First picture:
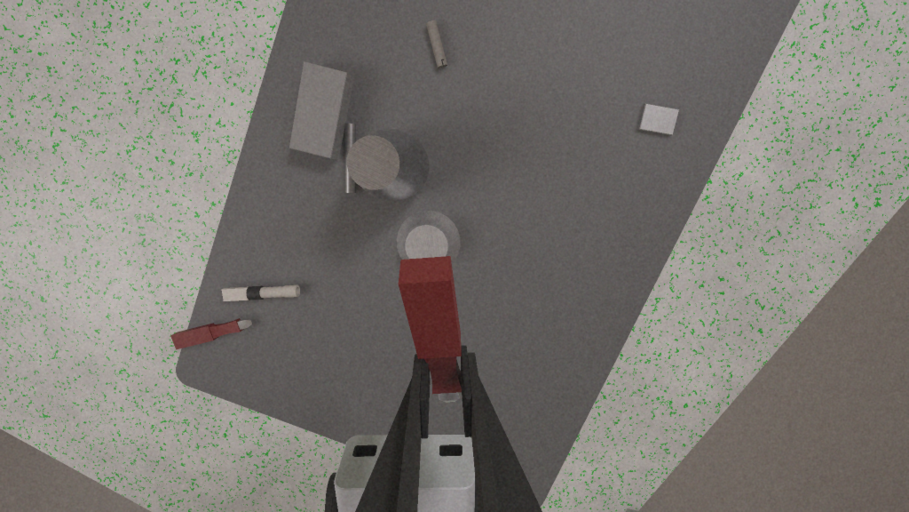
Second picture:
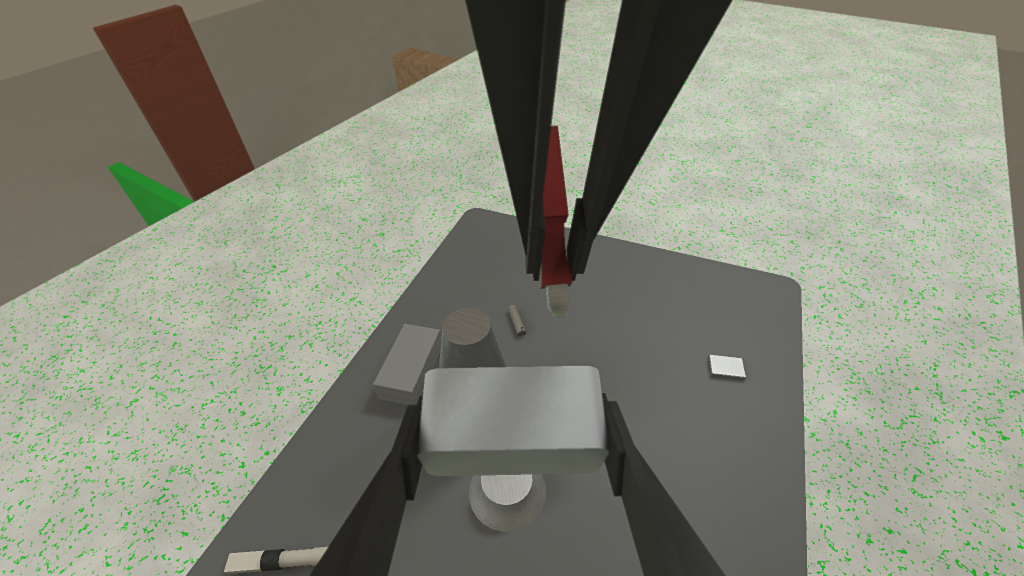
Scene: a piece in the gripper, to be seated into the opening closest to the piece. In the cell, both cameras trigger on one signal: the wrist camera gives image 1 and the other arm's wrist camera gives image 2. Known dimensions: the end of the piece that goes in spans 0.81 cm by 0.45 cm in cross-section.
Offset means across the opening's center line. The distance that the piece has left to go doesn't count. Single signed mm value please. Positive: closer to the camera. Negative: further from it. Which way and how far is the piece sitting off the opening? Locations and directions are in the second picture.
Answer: 1.7
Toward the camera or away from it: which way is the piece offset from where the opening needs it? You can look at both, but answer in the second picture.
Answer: Toward
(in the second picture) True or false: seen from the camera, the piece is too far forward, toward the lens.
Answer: True
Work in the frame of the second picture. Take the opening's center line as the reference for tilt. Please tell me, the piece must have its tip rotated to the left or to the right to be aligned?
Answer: To the left.
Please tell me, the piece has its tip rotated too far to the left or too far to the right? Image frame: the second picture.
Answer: Too far to the right.
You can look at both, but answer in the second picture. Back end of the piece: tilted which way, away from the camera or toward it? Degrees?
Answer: Toward the camera, 24°
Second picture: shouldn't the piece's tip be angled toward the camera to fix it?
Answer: yes
